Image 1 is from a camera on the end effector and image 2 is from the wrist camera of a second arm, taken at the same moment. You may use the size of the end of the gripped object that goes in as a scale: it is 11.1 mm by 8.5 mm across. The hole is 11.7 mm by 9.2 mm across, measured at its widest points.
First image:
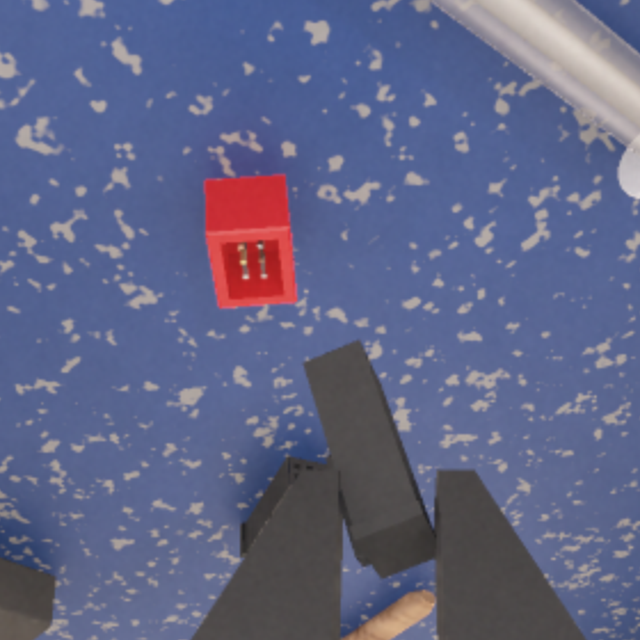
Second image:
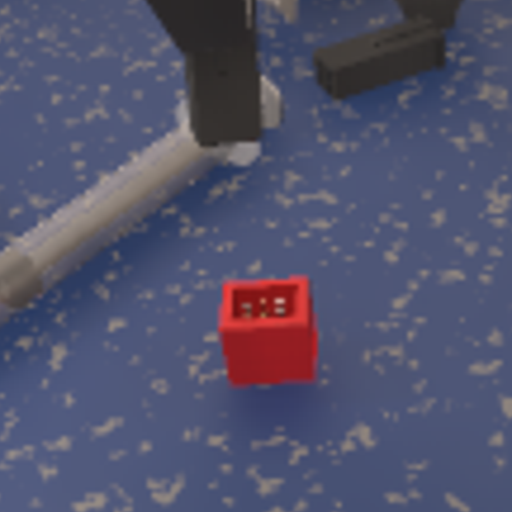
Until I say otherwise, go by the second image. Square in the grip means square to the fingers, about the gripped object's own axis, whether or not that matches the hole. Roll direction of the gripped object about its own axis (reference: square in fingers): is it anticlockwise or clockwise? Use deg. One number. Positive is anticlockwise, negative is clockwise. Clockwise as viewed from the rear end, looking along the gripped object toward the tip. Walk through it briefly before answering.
Across its tip, its midline runs from (194, 139) to (257, 131)
Square in the fingers, that would run from (194, 135) to (258, 134)
So it's rolled about 16° anticlockwise
=> +16
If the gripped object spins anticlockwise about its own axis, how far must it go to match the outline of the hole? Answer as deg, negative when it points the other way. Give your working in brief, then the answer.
Across its tip, its midline runs from (194, 139) to (257, 131)
Matched to the hole, that would run from (194, 135) to (258, 135)
So it's rolled about 17° anticlockwise
=> -17
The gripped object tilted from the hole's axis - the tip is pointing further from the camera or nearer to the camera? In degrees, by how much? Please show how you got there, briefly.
If it were straight, the gripped object would be seen about 58° from end-on
It's seen about 67° from end-on
Its rear end leans 67 - 58 = 9° further from the camera, so its tip points nearer to the camera
=> 9° nearer
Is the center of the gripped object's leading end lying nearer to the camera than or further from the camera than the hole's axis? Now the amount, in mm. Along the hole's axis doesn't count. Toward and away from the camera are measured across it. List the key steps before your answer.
The second image: tip at (226, 135), hole at (264, 301)
The first image: tip at (342, 372), hole at (253, 270)
Let g be the gap along the axis, d the offset away from the second image's camera, and s the offset to the right in the second image
s ≈ -1.5 mm
In the second image it looks 29.4 mm out along the axis: 0.78 g + 0.63 d = 29.4
In the first image it looks 11.9 mm across the axis (right is positive): 0.97 d + 0.23 s = 11.9
Solving: g = 27.5 mm, d = 12.6 mm
=> 12.6 mm further
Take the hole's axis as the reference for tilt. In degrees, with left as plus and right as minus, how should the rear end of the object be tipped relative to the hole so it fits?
+6°
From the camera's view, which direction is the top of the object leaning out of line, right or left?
Right
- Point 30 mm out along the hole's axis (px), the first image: (260, 407)
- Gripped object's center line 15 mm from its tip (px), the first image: (370, 455)
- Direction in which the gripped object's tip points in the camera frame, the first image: [-0.27, -0.81, 0.52]
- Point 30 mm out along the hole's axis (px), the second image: (240, 162)
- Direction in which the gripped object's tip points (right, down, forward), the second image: [0.00, 0.85, 0.52]
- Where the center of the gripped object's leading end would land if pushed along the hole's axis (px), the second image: (248, 261)
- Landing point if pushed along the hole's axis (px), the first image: (327, 247)
